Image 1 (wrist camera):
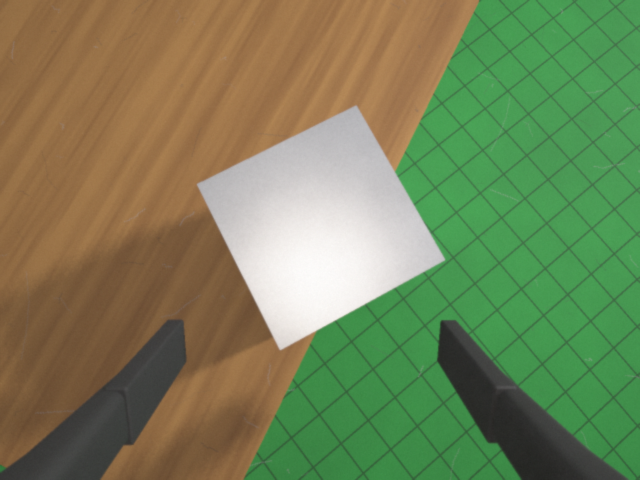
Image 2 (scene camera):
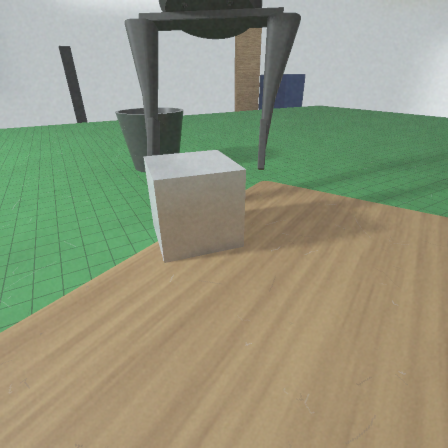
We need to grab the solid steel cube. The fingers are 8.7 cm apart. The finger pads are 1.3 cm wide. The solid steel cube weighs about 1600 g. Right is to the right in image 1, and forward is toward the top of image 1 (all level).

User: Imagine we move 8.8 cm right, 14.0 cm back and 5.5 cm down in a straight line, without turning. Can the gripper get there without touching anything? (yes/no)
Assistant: no
